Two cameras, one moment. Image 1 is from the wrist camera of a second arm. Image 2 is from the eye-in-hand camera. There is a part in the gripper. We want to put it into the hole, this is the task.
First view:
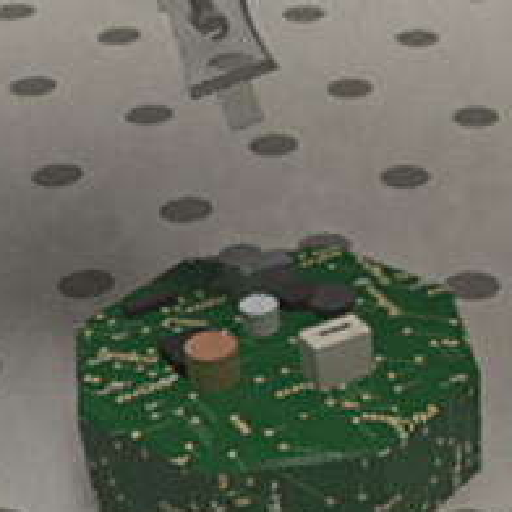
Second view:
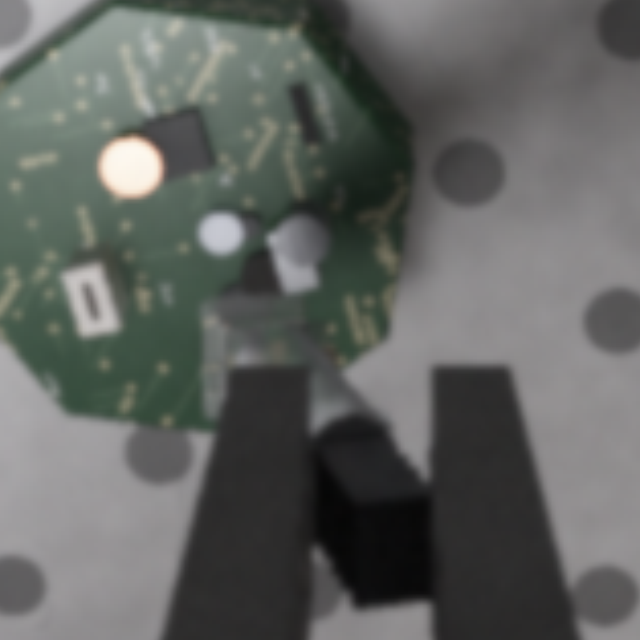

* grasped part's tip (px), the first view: (247, 125)
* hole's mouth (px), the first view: (334, 329)
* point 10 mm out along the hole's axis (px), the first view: (329, 271)
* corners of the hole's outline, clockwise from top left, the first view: (315, 333), (348, 322), (353, 326), (320, 337)
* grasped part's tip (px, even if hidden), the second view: (243, 340)
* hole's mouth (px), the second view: (91, 301)
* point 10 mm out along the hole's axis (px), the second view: (77, 334)
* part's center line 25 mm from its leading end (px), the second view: (284, 396)
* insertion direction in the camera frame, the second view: [0.01, -0.19, 0.98]
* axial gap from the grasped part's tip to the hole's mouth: 23.5 mm
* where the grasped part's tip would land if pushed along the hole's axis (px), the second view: (258, 262)
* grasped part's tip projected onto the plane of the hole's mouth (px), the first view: (263, 264)
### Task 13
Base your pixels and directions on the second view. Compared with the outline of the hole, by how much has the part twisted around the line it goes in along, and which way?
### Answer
Clockwise, 15°.
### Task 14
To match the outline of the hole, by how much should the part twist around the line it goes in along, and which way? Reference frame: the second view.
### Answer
Anticlockwise, 15°.
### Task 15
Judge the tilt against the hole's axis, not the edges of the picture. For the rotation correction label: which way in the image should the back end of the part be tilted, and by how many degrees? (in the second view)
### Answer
Left, 10°
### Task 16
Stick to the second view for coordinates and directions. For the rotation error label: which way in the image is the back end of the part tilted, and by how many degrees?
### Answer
Right, 10°
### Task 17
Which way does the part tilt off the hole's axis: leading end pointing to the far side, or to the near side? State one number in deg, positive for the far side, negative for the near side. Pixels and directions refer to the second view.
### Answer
16
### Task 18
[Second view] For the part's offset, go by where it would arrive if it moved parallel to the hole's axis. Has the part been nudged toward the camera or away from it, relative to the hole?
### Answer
Toward it
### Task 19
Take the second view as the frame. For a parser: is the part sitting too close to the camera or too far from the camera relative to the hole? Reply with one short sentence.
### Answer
It is too close to the camera.
